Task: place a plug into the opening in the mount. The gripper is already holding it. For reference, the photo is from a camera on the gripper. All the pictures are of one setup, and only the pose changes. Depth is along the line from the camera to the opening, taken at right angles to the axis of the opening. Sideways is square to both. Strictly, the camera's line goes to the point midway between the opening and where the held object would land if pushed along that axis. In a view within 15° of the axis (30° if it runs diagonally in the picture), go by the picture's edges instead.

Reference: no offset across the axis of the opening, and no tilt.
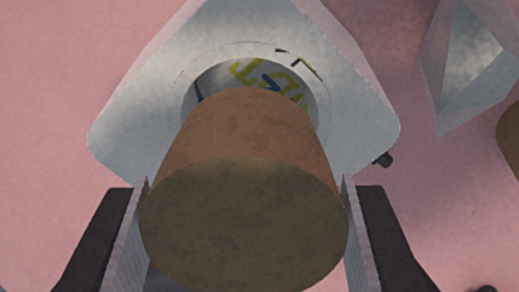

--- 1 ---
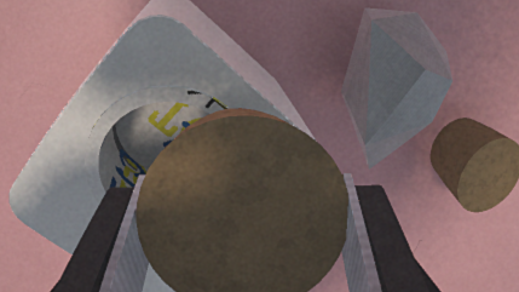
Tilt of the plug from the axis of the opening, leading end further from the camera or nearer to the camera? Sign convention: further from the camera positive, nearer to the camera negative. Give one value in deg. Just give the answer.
13
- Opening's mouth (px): (169, 170)
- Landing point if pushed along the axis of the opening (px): (235, 164)

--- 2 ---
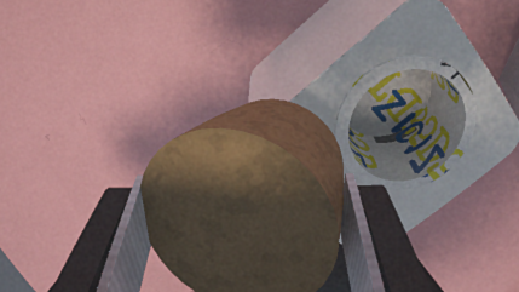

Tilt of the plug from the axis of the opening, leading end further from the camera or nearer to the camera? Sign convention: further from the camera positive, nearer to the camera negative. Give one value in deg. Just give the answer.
14
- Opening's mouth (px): (409, 128)
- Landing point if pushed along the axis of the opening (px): (273, 129)
